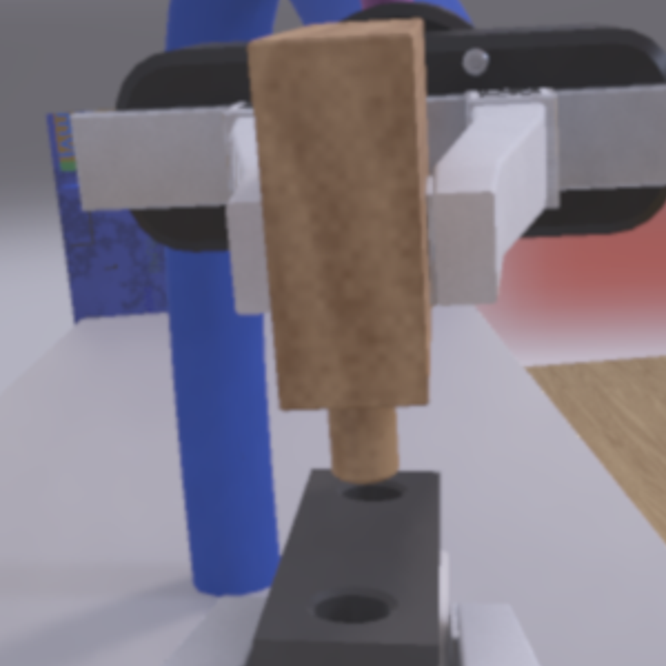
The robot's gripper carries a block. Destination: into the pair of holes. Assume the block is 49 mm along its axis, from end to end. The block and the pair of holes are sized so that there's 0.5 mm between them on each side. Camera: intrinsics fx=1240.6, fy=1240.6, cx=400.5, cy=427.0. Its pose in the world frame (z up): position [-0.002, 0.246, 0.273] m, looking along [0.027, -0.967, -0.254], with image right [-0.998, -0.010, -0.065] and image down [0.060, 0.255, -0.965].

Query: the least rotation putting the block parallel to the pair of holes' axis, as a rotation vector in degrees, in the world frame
[4, -4, 0]
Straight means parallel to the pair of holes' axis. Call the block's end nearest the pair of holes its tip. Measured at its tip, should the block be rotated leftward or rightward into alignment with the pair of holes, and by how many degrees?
Leftward, 4°
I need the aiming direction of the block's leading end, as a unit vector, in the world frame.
[0.02, -0.08, -1.00]
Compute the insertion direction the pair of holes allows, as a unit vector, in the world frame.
[0.08, -0.01, -1.00]
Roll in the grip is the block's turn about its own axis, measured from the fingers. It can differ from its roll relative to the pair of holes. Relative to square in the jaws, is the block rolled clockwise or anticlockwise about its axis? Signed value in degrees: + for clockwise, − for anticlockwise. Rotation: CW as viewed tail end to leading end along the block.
0
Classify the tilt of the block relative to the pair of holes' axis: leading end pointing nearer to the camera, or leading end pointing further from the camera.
further
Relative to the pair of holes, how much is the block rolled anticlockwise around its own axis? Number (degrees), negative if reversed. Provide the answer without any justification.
0
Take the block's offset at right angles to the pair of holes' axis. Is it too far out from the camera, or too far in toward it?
Too far out from the camera, 8 mm.
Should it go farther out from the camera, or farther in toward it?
Farther in toward the camera, 8 mm.
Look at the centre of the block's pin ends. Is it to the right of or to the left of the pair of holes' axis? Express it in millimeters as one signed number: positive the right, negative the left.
+1
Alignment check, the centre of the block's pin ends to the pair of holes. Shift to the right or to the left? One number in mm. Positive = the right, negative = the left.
-1
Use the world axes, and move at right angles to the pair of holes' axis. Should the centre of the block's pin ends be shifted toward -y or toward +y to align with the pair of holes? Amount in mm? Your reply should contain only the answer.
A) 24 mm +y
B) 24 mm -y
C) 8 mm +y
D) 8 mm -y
C
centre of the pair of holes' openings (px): (363, 540)
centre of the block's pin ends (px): (374, 415)
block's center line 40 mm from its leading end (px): (356, 102)
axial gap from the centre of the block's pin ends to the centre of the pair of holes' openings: 14 mm
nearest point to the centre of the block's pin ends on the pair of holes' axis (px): (364, 432)
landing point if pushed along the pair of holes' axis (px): (373, 518)
